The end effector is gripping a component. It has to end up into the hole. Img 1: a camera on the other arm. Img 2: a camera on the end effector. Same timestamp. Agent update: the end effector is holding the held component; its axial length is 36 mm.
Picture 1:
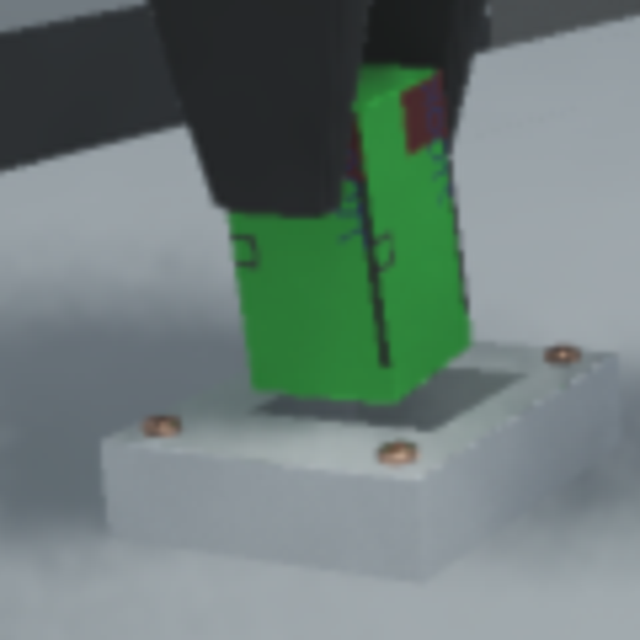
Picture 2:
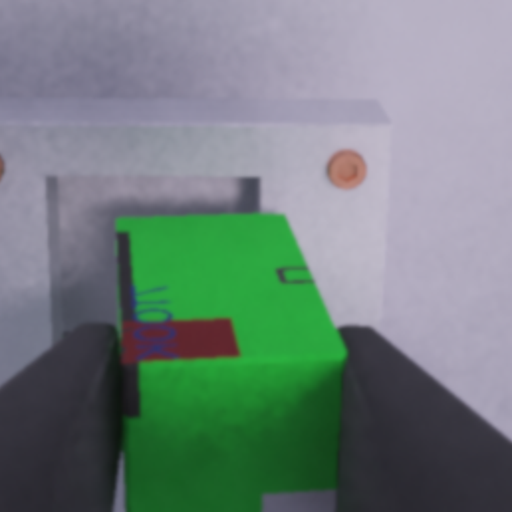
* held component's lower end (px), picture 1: [364, 370]
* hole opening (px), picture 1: [390, 392]
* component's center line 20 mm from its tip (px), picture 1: [344, 215]
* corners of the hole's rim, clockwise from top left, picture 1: [246, 412], [353, 357], [530, 373], [432, 432]
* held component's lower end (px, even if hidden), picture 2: [200, 290]
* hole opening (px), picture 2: [154, 275]
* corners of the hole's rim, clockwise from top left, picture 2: [45, 175], [261, 176], [257, 369], [53, 370]
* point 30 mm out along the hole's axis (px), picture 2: [143, 394]
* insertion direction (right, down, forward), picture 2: [-0.05, -0.30, 0.95]
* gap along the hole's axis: 4 mm
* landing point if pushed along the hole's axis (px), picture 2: [200, 276]
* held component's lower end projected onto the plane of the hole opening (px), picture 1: [366, 405]

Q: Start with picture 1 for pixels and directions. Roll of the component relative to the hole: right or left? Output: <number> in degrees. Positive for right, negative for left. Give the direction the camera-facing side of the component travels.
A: 0

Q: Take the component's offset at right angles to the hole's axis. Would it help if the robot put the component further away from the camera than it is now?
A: Yes

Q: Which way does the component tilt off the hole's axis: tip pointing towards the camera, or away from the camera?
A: away

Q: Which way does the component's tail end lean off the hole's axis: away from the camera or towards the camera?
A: towards

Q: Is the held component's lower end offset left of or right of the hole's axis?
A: left

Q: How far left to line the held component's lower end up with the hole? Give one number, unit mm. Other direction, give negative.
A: -3

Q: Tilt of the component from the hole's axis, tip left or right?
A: right

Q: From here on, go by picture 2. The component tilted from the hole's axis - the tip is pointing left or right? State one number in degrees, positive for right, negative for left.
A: -5

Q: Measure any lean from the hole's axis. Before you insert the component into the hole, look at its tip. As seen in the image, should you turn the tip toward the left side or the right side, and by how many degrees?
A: The right side, 5 degrees
